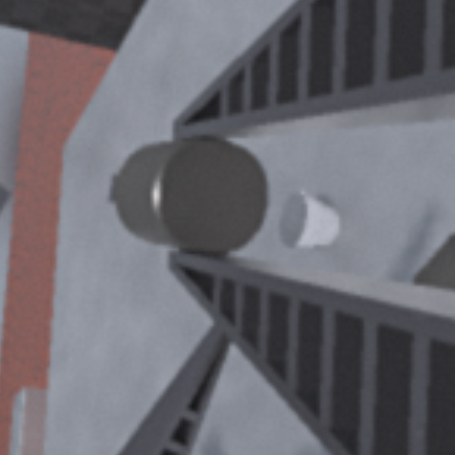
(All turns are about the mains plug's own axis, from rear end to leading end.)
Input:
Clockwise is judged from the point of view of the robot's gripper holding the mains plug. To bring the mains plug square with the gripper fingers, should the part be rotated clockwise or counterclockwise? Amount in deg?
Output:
8° counterclockwise

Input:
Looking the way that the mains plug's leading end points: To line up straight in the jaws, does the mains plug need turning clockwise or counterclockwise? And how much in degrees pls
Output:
8° counterclockwise

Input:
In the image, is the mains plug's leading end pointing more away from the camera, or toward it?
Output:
away

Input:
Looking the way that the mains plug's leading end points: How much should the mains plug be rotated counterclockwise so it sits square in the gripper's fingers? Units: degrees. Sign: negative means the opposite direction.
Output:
8
